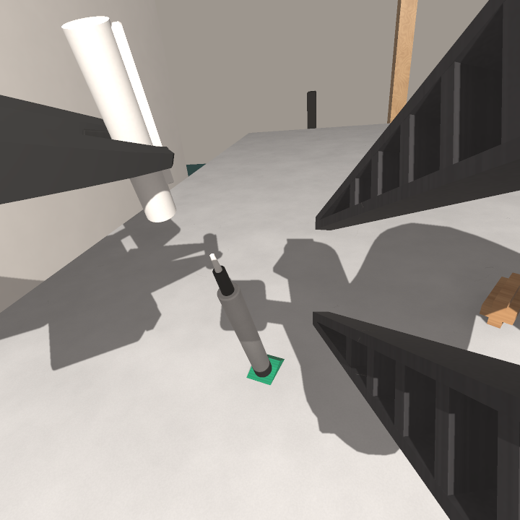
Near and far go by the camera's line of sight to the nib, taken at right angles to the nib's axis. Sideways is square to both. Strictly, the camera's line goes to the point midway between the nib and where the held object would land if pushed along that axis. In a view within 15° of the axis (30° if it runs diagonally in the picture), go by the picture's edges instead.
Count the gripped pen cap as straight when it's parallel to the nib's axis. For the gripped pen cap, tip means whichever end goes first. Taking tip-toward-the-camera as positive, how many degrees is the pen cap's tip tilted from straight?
-6 degrees

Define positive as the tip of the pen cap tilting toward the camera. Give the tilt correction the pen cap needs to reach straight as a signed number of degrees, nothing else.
6

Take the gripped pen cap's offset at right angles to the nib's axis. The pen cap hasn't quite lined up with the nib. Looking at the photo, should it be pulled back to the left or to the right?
It should be pulled back to the right.

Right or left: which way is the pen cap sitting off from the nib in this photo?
left

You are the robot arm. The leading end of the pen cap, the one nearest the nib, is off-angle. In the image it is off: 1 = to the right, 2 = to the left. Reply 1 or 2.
2

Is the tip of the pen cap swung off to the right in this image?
No.

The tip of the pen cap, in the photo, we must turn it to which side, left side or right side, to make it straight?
right
